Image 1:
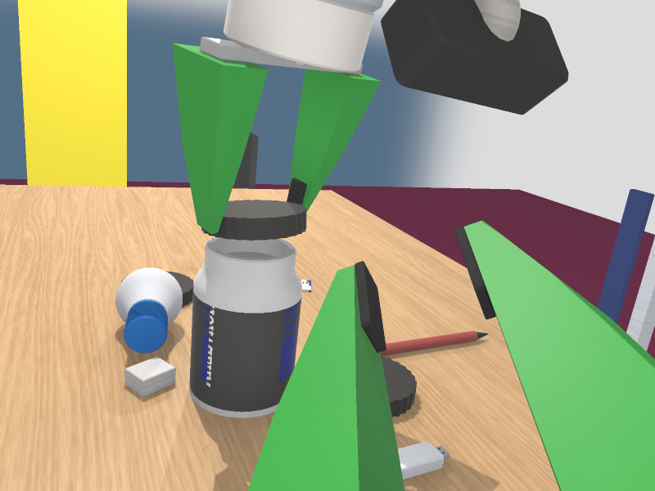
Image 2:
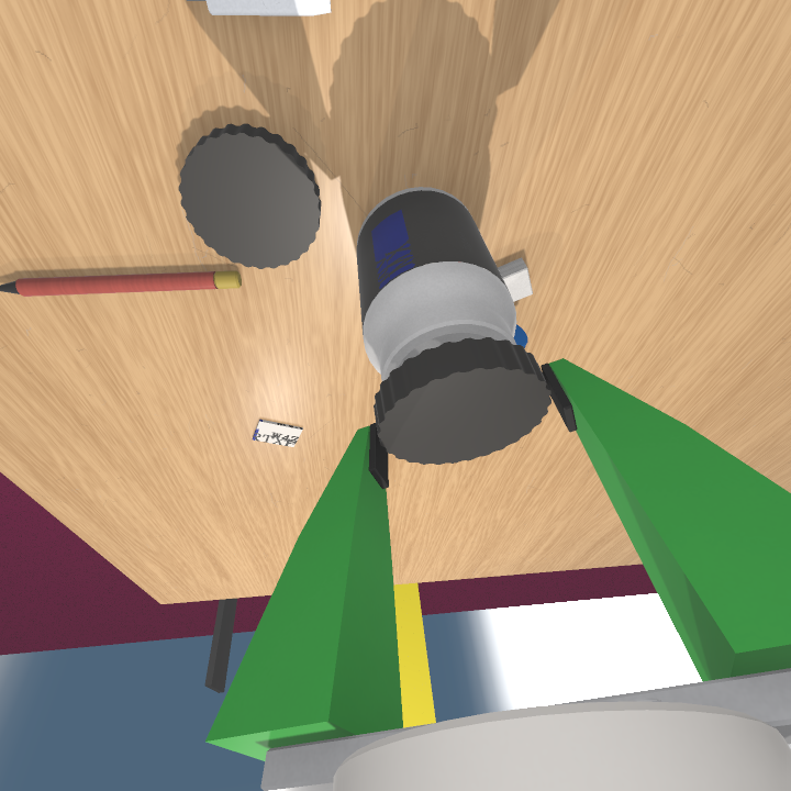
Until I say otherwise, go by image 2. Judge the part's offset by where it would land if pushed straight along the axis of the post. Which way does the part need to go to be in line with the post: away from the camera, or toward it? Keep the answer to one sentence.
It needs to go away from the camera.

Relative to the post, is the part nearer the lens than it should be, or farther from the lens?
Nearer

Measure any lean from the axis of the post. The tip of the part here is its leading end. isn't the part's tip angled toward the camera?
yes

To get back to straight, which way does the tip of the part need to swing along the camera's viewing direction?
Away from the camera

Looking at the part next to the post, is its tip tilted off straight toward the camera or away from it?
Its tip is tilted off toward the camera.
